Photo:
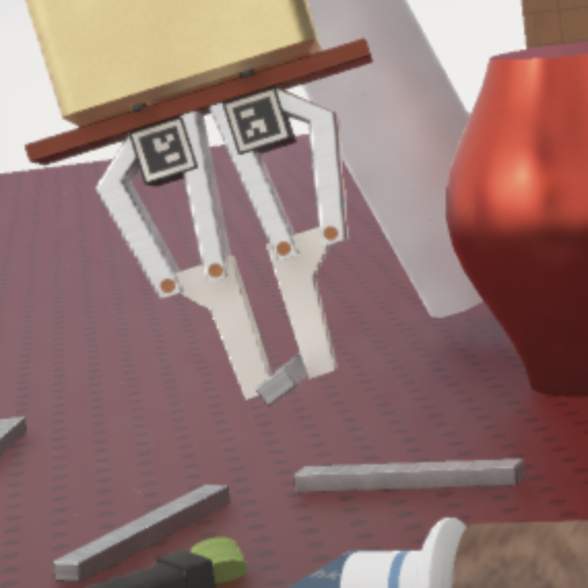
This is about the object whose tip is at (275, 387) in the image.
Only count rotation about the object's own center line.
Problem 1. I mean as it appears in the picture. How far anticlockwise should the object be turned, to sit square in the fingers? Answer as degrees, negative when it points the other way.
-18
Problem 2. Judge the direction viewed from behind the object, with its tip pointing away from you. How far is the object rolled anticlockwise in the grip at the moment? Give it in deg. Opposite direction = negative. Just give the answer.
-18
